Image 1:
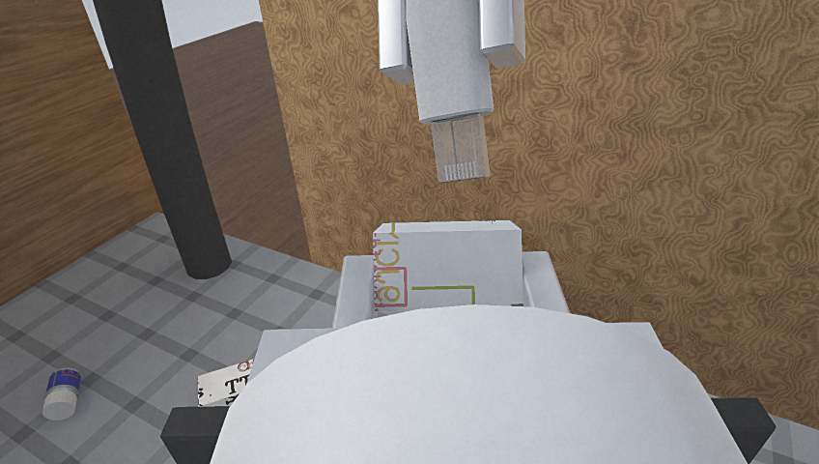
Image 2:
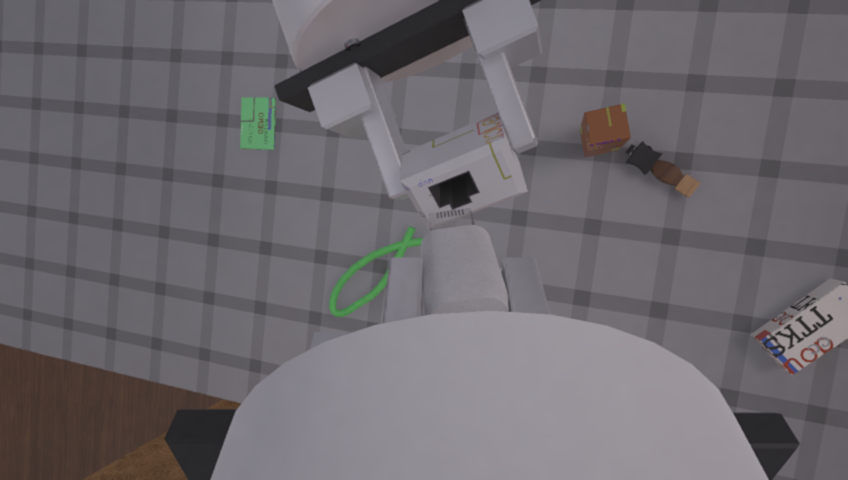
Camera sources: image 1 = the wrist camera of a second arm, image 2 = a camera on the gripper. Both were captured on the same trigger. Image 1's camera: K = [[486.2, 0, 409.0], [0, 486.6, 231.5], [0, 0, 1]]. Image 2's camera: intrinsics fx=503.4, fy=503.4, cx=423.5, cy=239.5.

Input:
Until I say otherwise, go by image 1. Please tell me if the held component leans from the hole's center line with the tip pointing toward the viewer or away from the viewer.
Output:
away

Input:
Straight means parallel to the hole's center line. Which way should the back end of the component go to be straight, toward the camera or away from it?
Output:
Away from the camera, by 7.0°.

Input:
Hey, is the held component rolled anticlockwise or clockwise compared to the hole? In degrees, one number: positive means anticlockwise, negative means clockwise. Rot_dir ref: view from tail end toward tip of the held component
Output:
-18.3

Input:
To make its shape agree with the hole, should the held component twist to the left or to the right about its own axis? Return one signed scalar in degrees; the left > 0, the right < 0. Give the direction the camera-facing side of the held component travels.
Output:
-18.3

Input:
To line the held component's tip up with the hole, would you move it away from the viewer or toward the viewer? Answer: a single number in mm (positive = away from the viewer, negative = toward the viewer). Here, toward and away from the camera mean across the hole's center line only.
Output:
-3.1

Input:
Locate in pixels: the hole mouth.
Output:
[456, 222]

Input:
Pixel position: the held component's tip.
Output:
[464, 179]

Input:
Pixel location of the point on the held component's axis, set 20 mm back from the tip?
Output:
[454, 97]

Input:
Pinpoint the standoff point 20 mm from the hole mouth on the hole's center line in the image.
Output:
[454, 138]

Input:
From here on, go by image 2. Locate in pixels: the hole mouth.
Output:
[453, 189]

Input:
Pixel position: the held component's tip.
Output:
[450, 220]

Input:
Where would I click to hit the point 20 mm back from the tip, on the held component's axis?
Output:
[457, 256]

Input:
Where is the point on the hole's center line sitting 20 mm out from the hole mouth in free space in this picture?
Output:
[456, 229]

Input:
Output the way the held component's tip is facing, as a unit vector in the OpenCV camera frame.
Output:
[-0.04, -0.48, 0.88]

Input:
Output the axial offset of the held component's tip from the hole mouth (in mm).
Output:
10.4

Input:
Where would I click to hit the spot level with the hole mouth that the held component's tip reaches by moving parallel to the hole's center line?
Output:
[449, 200]

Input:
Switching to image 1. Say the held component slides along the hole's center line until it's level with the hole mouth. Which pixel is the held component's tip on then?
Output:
[465, 222]

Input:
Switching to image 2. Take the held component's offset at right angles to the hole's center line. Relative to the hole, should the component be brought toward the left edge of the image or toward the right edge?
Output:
It should be brought toward the right edge.

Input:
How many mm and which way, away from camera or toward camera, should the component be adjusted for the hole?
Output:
3.7 mm toward the camera.

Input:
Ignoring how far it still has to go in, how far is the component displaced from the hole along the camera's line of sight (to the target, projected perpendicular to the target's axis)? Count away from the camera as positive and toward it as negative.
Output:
+3.7 mm
